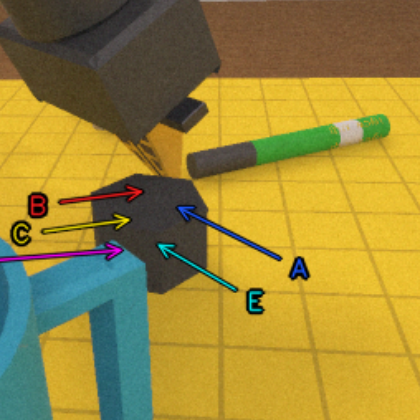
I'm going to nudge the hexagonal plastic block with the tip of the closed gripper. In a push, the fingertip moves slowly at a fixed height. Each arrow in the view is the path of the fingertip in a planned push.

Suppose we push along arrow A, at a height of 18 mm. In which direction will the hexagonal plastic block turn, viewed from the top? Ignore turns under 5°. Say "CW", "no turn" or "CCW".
CCW
